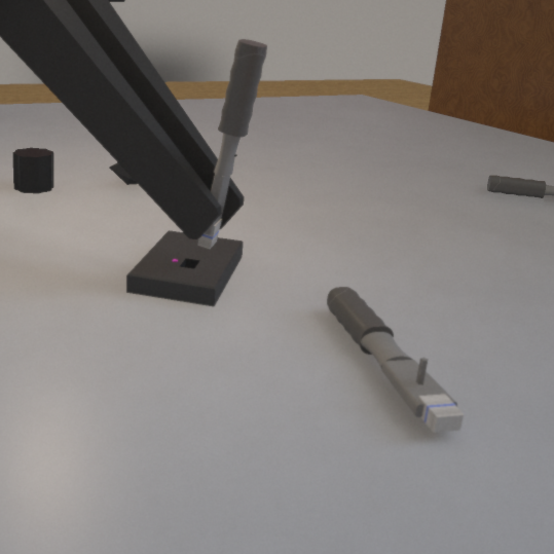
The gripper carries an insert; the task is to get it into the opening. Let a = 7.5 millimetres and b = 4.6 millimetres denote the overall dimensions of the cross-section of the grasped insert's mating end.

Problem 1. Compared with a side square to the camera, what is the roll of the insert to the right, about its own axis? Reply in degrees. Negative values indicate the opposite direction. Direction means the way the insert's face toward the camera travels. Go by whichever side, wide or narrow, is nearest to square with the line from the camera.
-13

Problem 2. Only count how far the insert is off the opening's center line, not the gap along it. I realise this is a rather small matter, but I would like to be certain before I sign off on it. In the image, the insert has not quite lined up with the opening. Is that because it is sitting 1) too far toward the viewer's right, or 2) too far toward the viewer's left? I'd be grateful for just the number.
1

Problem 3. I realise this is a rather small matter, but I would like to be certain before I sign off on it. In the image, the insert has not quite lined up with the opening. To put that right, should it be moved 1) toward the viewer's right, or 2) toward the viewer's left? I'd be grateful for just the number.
2

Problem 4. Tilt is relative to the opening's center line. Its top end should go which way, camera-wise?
Away from the camera.

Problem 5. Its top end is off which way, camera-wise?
Toward the camera.

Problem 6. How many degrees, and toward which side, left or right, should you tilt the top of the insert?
8 degrees, left

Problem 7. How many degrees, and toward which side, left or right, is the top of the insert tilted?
8 degrees, right

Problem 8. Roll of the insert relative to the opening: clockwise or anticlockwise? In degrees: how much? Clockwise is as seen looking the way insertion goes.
Clockwise, 4°

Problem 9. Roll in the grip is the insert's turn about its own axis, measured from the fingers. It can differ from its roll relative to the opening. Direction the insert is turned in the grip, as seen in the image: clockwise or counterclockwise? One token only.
counterclockwise

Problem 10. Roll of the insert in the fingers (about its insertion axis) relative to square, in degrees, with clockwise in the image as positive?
-18°

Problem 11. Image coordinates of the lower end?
[207, 243]

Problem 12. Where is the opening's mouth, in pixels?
[189, 263]

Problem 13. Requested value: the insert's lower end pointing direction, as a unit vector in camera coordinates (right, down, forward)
[-0.21, 0.90, 0.39]

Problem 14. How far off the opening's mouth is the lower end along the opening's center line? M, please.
0.0094 m

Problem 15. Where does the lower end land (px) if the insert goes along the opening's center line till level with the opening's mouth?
[205, 268]
